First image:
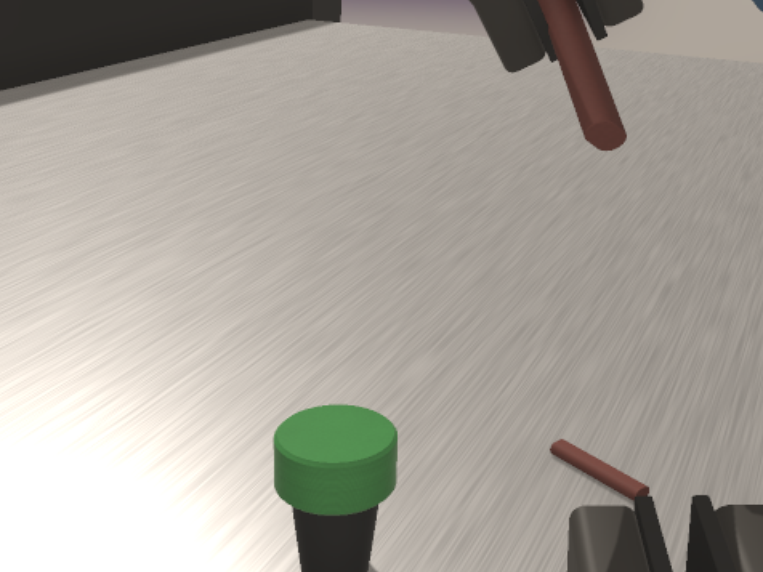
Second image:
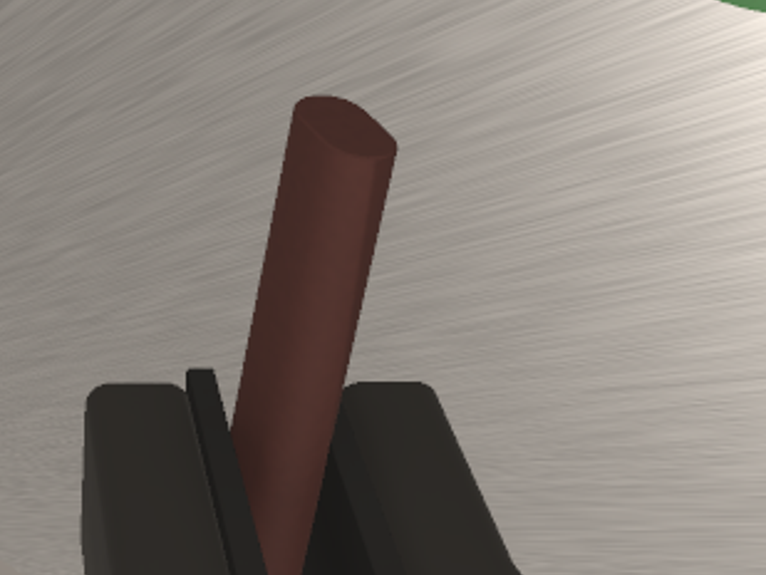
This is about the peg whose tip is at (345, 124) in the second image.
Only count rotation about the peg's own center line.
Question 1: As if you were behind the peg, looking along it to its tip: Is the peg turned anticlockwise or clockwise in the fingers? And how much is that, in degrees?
Clockwise, 20°
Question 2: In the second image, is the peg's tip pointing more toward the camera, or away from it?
Toward
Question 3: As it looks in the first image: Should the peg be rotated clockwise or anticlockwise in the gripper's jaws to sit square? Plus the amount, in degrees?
Clockwise, 20°
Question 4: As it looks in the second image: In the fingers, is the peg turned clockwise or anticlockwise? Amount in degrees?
Anticlockwise, 20°
